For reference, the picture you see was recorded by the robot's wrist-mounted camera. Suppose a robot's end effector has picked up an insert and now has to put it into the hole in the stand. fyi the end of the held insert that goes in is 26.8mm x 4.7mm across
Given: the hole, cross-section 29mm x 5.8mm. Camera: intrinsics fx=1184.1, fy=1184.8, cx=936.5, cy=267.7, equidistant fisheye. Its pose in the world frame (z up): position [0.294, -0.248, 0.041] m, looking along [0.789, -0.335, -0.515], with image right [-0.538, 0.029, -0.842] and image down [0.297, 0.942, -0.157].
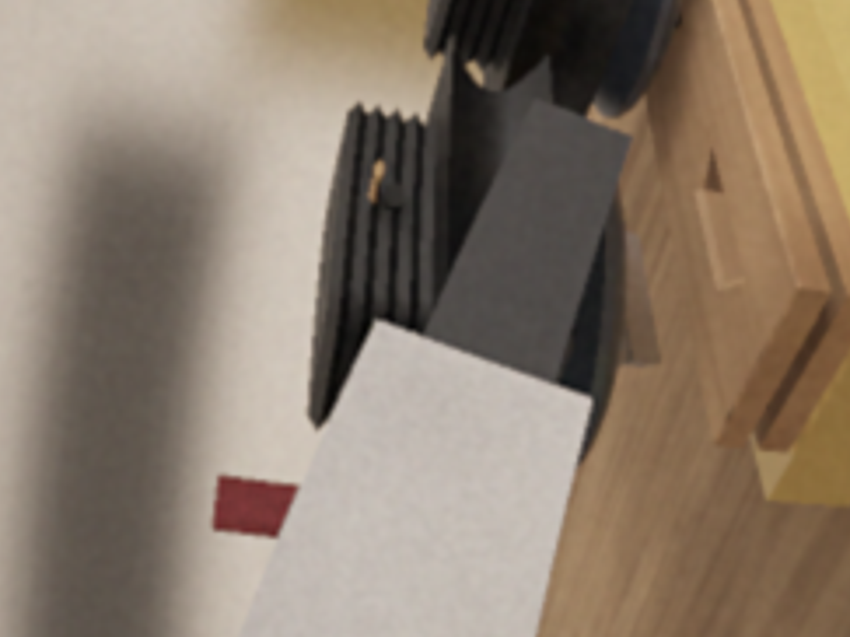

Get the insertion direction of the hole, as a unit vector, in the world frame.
[0.00, 0.00, -1.00]
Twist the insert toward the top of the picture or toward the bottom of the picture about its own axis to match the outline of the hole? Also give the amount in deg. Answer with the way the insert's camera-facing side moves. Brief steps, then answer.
Across its leading end, its midline runs from (639, 317) to (649, 296)
Matched to the hole, that would run from (640, 317) to (649, 296)
So it's rolled about 1° toward the bottom of the picture
Answer: up, 1 deg
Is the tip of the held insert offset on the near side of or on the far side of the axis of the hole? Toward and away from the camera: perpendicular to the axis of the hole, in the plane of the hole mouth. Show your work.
Leading end at (644, 307), hole at (715, 218)
Gap along the axis ≈ 4.1 mm
Pushed straight in, it lands at (671, 311)
Its miss has a component of 27.8 px to the far side
Scale that way ≈ 2.32 px/mm
Offset = 27.8 / 2.32 = 12.0 mm
Answer: far side
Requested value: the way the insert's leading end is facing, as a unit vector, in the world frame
[0.02, -0.01, -1.00]
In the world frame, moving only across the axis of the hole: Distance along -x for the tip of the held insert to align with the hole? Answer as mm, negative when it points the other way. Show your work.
Move toward the bottom of the picture ≈ -14.0 mm, along [0.36, 0.93, 0.00]
Move to the far side ≈ -12.0 mm, along [0.93, -0.36, 0.00]
x: -14.0 × 0.36 + -12.0 × 0.93 = -16.2 mm
Answer: 16.2
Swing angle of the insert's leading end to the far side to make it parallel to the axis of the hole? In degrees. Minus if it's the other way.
-1
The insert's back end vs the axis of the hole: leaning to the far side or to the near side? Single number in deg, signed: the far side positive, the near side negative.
-1
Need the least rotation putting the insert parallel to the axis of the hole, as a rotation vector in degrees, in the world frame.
[0, 1, 0]
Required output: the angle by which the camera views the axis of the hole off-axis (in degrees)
70 deg
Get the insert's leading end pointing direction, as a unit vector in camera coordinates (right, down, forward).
[0.83, 0.16, 0.53]
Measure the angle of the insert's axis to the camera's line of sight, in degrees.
71 deg
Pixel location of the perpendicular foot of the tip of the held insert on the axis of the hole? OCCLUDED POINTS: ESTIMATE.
(687, 213)
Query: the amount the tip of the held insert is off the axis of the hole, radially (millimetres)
18.5 mm
